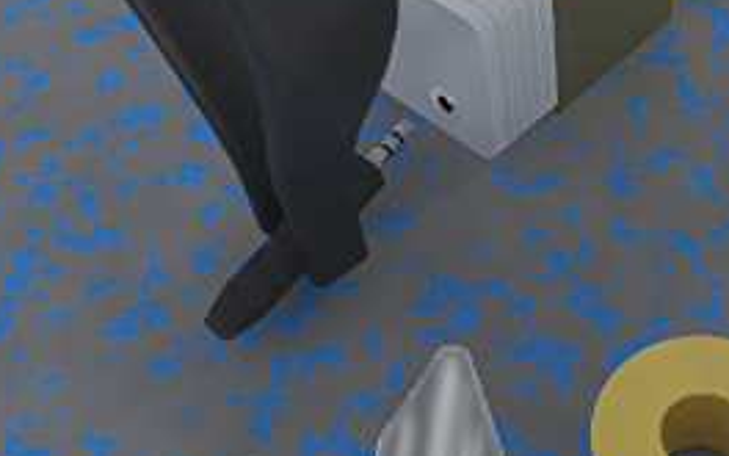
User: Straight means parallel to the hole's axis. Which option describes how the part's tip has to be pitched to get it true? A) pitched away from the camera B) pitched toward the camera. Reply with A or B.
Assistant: B

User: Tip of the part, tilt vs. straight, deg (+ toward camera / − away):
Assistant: -6°

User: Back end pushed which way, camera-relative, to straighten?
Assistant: Away from the camera.

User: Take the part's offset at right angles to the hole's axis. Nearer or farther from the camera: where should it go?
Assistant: nearer

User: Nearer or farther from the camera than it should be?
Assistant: farther

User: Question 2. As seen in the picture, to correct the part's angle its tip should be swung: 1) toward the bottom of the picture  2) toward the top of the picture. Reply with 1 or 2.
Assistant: 1

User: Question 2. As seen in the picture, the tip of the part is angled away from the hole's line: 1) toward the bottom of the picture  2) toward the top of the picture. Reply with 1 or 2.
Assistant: 2

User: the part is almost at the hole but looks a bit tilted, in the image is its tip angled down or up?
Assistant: its tip is angled up.
